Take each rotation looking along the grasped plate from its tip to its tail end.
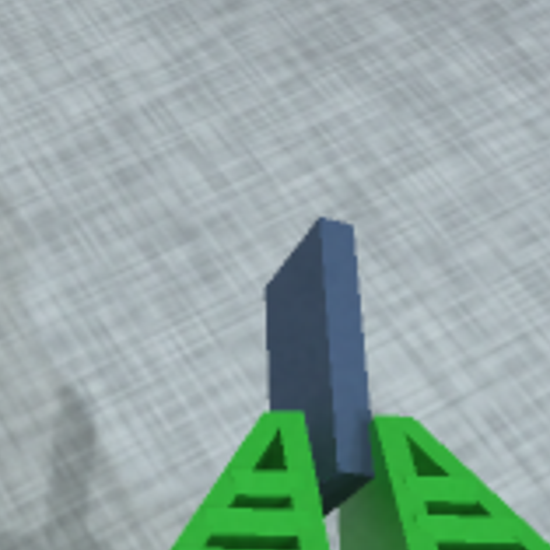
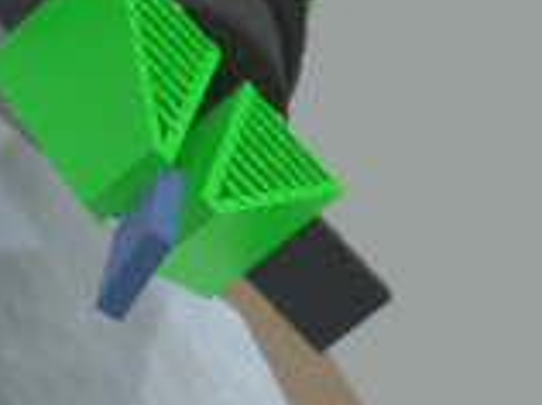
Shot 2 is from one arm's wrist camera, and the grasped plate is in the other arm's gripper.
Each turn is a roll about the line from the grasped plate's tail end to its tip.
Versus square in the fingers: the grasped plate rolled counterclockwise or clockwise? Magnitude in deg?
Counterclockwise, 15 degrees
